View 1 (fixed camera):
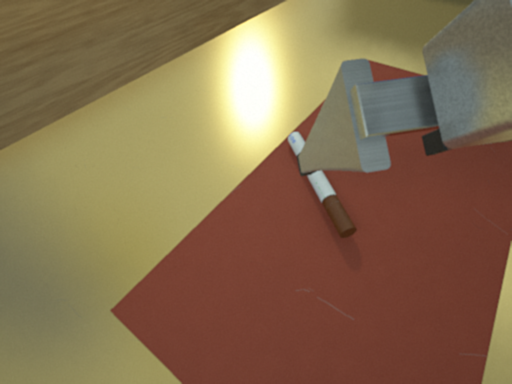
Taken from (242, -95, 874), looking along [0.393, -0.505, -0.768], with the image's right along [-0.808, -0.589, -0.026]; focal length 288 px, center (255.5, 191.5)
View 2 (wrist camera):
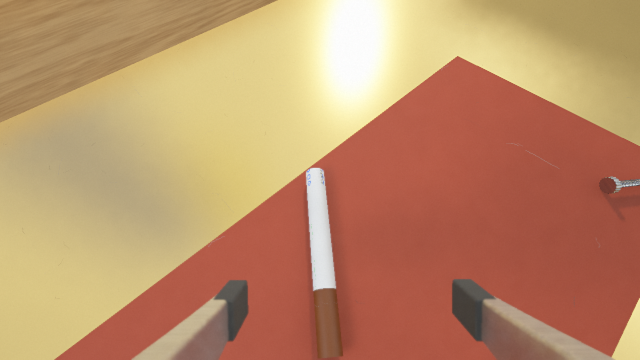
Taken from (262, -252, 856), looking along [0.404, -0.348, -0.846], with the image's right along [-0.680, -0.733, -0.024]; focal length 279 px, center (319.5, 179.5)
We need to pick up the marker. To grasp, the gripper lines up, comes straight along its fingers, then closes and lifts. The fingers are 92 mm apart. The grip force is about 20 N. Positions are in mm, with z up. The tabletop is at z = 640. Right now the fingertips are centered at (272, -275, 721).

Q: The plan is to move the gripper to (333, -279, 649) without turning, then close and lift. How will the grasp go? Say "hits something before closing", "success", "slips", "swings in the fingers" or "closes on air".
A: success
